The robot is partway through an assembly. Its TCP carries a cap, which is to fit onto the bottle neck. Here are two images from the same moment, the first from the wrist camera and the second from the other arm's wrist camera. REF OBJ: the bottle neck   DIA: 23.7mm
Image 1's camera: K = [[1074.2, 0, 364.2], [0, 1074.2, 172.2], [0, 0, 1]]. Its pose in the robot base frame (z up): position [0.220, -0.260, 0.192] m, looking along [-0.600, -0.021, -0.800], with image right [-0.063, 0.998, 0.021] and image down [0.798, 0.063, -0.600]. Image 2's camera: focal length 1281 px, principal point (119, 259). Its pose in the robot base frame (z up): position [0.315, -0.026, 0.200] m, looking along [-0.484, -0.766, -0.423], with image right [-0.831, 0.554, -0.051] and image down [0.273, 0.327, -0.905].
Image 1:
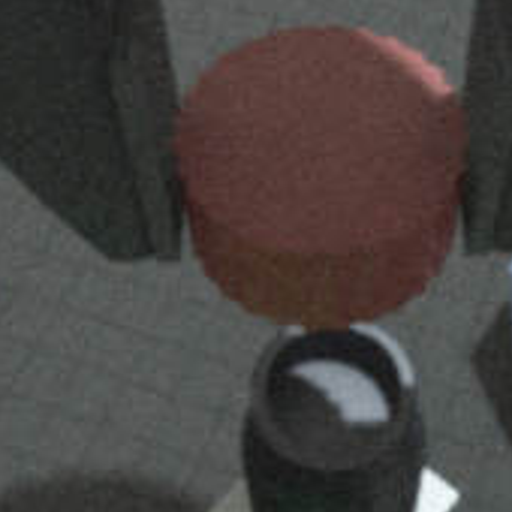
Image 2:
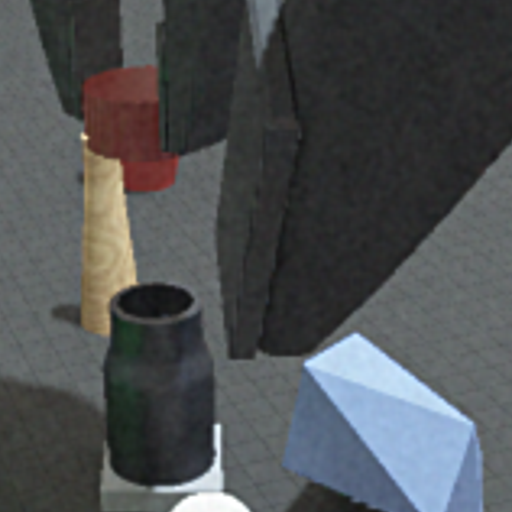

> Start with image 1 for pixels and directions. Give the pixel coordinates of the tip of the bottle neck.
(333, 387)
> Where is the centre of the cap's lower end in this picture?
(322, 212)
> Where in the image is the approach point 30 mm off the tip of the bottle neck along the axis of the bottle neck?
(333, 275)
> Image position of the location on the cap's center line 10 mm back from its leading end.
(321, 156)
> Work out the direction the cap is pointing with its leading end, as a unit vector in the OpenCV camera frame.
[-0.02, 0.60, 0.80]
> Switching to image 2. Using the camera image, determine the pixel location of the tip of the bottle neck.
(155, 301)
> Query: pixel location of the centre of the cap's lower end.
(146, 140)
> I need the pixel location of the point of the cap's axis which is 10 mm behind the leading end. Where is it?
(144, 100)
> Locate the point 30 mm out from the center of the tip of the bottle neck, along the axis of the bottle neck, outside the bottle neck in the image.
(150, 190)
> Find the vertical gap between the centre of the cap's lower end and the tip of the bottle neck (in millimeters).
42.6
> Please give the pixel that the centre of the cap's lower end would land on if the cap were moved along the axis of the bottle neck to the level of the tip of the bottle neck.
(153, 299)
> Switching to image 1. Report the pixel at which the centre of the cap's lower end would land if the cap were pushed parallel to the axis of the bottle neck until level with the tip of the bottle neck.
(325, 385)
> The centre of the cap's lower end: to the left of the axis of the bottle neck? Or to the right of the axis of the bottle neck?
Left
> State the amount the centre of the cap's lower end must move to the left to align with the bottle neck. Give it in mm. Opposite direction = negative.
-1.1
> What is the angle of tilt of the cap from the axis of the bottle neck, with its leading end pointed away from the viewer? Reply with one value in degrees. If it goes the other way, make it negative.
0
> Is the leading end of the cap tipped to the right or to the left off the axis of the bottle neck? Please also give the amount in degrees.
0°
